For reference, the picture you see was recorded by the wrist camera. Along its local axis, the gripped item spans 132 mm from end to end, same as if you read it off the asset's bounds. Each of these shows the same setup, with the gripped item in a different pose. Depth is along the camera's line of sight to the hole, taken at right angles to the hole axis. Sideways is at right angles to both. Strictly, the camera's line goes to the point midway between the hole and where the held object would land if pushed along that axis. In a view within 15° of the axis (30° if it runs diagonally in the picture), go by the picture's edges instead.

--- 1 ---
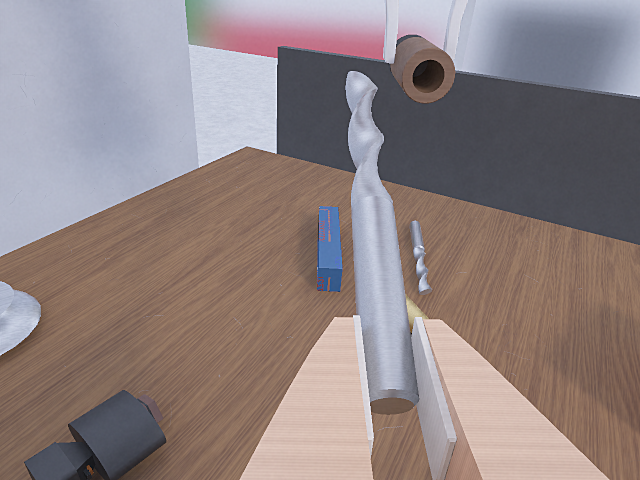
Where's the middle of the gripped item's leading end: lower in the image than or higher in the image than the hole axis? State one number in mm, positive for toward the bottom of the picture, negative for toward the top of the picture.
+1
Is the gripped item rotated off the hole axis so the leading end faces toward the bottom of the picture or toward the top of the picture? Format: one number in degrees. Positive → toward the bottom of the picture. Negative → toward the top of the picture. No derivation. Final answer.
-18.5
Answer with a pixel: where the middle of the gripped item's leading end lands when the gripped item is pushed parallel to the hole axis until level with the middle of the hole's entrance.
(360, 79)
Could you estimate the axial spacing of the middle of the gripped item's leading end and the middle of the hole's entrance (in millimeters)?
2

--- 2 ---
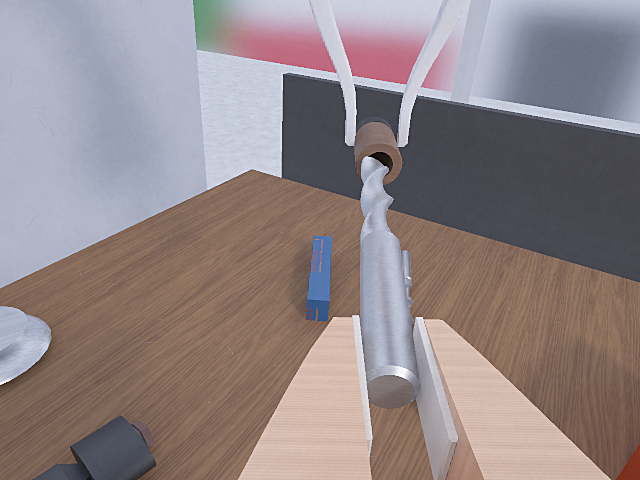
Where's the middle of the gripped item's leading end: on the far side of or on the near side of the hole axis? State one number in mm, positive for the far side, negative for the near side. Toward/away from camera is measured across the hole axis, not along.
-2
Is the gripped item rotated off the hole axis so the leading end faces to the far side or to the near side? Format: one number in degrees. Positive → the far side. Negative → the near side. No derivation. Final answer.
+1.2
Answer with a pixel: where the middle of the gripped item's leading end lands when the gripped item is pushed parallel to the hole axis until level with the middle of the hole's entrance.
(373, 161)
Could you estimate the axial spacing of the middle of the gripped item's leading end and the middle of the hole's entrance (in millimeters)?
5

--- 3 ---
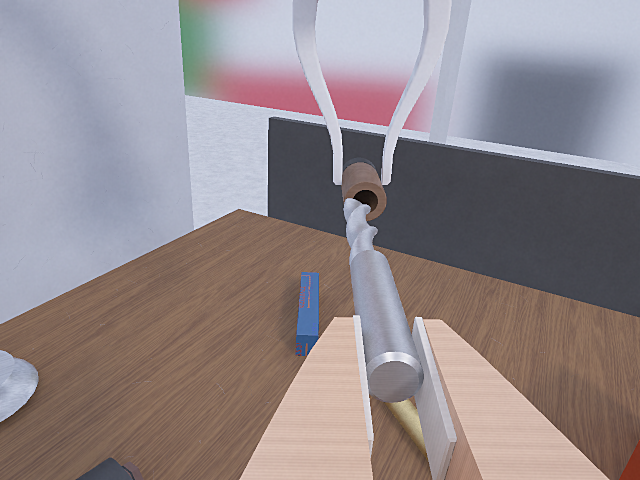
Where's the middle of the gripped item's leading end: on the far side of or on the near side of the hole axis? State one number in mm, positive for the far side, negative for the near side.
-3
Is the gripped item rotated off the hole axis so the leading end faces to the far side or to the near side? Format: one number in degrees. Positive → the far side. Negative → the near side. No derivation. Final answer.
+5.9
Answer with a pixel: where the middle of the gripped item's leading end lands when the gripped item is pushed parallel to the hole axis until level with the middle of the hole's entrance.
(354, 198)
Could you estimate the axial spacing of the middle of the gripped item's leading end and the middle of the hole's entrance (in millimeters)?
12

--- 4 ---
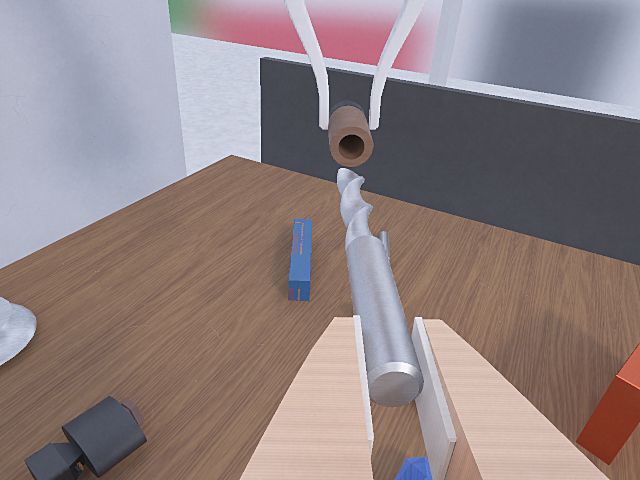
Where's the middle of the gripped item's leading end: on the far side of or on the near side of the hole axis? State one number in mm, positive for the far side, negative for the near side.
+6
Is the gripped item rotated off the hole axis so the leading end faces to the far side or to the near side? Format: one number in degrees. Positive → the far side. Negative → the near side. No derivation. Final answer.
+5.1
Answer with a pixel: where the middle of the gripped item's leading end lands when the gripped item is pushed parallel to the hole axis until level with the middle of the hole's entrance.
(347, 160)
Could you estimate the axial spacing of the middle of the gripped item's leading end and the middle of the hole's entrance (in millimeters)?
20

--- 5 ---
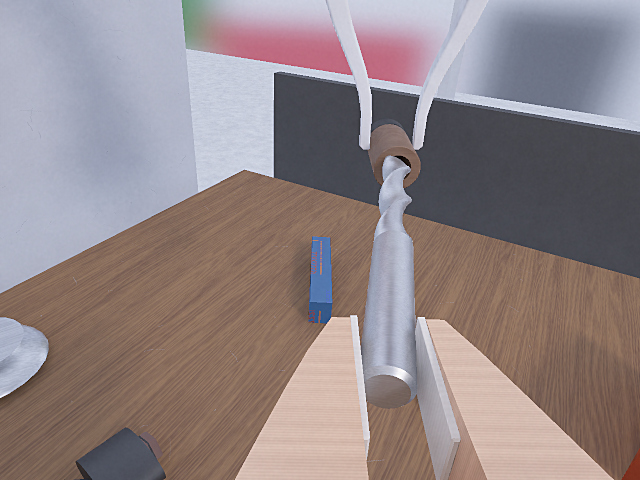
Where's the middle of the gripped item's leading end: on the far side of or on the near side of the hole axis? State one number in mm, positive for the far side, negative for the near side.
-3
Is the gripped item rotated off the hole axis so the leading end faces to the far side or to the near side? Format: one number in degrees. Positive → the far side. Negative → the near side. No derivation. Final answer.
+4.3
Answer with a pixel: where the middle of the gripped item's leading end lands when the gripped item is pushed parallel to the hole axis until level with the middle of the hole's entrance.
(396, 163)
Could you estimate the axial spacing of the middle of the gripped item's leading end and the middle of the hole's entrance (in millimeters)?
1

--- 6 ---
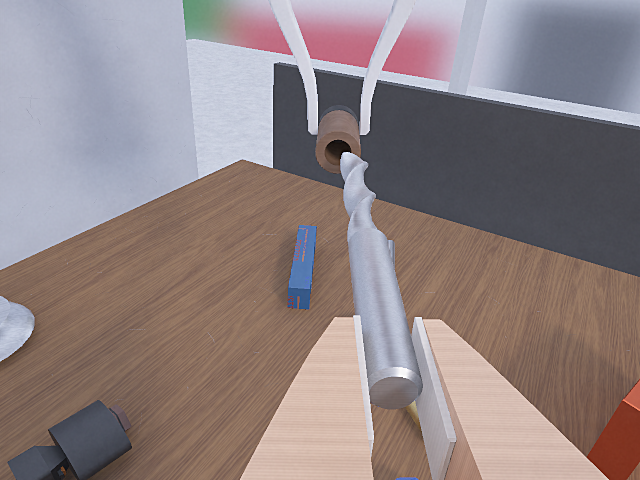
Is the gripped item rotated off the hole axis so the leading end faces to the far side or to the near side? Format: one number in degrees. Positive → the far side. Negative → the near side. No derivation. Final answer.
+0.5
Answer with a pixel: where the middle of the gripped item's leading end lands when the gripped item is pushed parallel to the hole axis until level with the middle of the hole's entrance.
(353, 153)
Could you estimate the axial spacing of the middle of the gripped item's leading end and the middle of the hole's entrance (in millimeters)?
10

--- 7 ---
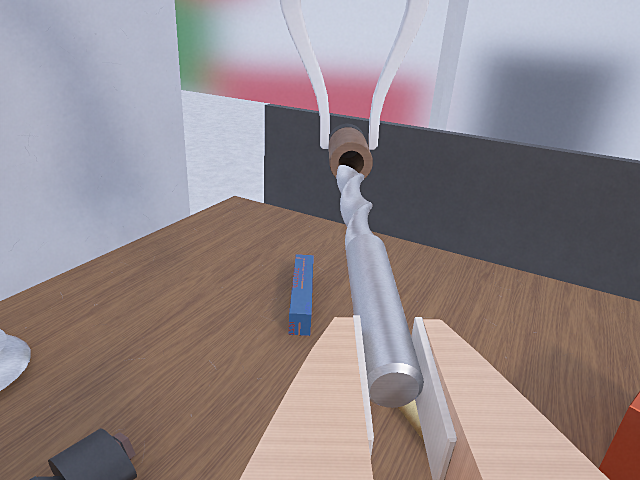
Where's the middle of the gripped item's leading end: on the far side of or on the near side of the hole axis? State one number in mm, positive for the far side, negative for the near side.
-1
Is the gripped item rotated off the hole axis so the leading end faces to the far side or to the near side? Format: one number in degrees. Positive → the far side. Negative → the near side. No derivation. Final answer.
-2.0
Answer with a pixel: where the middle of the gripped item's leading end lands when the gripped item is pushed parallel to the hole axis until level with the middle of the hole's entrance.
(347, 161)
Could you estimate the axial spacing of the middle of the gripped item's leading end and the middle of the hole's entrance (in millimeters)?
20

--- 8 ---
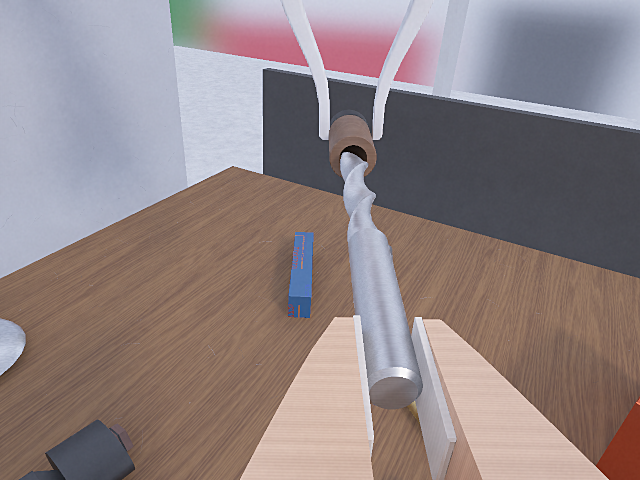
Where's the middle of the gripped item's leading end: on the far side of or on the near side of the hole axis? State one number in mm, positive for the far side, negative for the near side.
0
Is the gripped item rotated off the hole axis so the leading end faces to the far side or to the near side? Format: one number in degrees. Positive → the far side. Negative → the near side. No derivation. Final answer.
0.0
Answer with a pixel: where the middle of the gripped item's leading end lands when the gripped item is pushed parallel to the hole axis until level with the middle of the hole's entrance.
(353, 158)
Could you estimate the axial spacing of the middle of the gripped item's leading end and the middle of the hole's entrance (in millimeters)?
3
